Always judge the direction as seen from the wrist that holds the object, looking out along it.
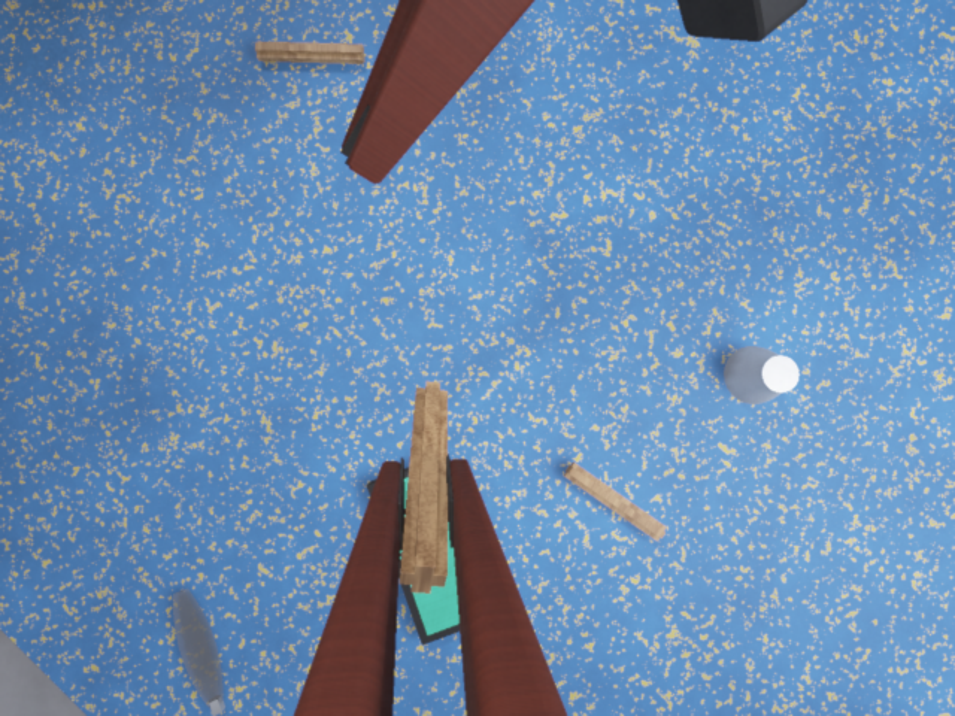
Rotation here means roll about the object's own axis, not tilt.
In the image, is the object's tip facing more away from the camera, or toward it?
Away

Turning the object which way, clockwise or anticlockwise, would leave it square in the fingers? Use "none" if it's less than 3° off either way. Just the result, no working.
Anticlockwise
